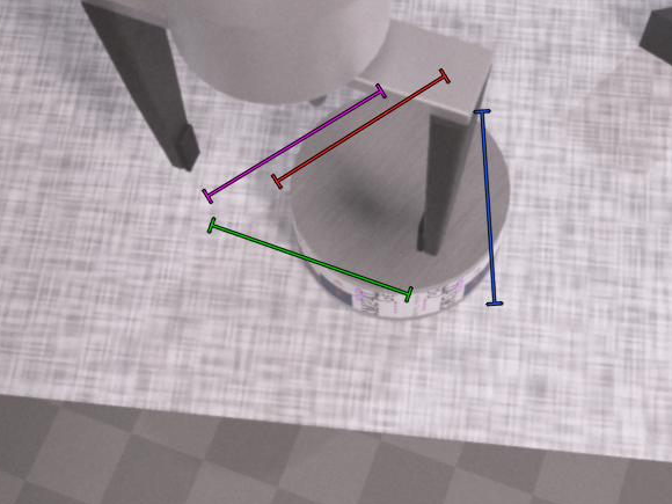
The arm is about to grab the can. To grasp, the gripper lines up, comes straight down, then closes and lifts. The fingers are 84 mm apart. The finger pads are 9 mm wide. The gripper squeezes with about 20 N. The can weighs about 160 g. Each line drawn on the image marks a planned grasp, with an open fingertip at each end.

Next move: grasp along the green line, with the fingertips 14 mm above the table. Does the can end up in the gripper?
No
